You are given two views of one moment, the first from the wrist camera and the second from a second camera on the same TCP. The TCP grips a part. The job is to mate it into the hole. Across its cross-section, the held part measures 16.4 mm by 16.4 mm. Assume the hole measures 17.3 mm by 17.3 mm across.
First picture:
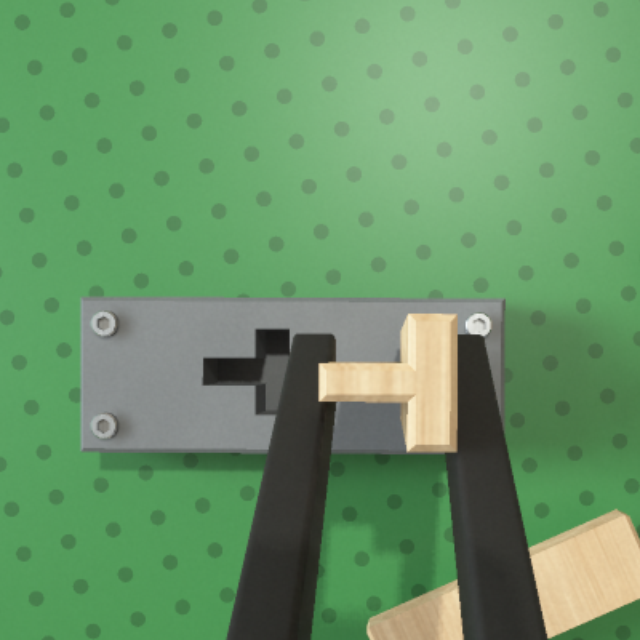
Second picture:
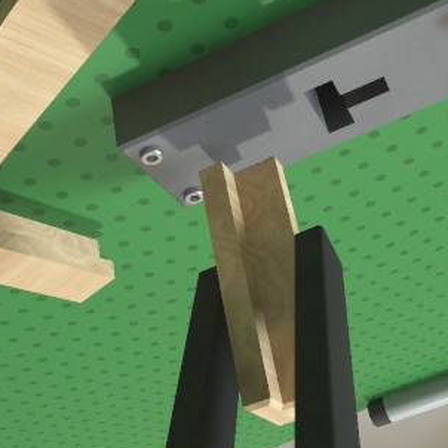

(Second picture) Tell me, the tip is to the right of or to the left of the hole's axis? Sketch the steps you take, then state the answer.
Tip at (245, 171), hole at (351, 99)
Gap along the axis ≈ 7.5 mm
Pushed straight in, it lands at (239, 146)
Its miss has a component of 120.2 px to the left
Scale that way ≈ 4.31 px/mm
Offset = 120.2 / 4.31 = 27.9 mm
Answer: Left
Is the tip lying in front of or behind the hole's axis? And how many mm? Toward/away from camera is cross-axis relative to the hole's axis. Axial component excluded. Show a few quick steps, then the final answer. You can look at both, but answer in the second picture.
Tip at (245, 171), hole at (351, 99)
Gap along the axis ≈ 7.5 mm
Pushed straight in, it lands at (239, 146)
Its miss has a component of 15.1 px away from the viewer
Scale that way ≈ 2.7 px/mm
Offset = 15.1 / 2.7 = 5.6 mm
Answer: Behind, 5.6 mm
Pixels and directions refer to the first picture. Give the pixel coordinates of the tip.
(388, 374)
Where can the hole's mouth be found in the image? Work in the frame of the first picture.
(246, 371)
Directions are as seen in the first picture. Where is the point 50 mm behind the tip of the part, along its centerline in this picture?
(388, 381)
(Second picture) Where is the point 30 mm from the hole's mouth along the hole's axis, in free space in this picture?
(387, 207)
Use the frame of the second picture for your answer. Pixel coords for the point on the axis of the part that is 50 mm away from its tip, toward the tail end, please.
(291, 372)
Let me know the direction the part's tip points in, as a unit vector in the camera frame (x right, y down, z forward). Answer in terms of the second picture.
[-0.21, -0.85, 0.48]
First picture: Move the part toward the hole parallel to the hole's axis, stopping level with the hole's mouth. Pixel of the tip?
(388, 373)
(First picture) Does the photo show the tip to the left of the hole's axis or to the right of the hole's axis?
Right
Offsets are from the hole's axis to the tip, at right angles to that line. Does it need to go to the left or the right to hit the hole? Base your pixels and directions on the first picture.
left
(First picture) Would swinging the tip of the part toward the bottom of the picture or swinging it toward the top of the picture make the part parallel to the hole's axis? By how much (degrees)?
0°
